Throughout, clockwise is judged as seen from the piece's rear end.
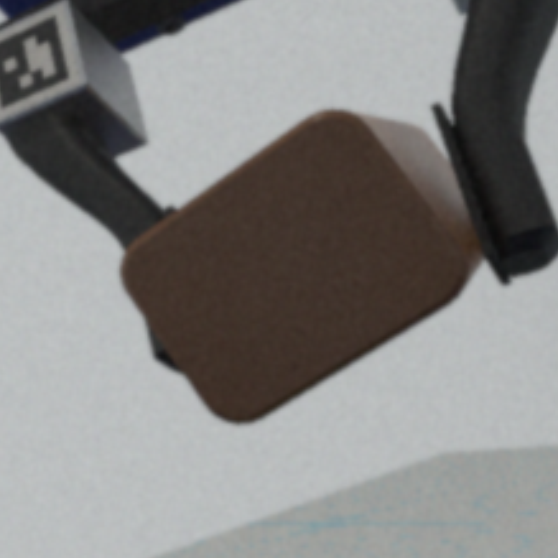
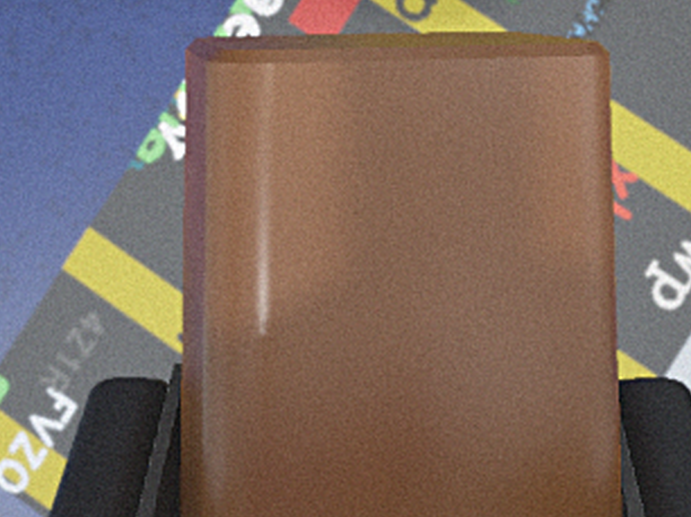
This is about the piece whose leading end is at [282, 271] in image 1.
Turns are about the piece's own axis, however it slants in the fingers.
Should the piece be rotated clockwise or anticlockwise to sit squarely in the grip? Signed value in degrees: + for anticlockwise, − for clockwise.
15

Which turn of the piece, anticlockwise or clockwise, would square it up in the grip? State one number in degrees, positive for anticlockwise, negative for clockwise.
15
